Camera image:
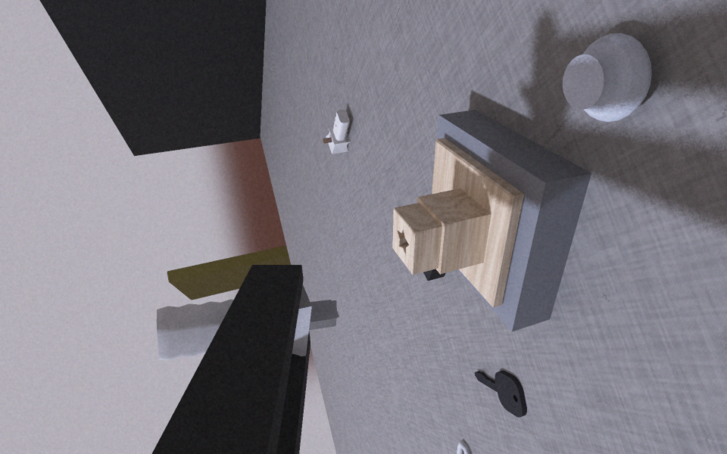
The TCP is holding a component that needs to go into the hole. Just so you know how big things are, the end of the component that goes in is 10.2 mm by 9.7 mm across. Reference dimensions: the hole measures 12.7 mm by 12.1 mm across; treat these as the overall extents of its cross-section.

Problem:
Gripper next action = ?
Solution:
Tilt the component's tail end 8° toward the bottom of the picture and 7° further from the camera, pivoting on its leading end. Move the component 21 mm toward the top of the picture and 24 mm further from the camera. Then push it straight in.
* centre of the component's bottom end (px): x=334, y=311
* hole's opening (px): x=402, y=241
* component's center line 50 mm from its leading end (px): x=188, y=330
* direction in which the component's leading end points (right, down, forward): [0.92, -0.04, 0.39]
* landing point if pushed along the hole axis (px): x=436, y=283
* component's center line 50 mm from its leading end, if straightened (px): x=192, y=350
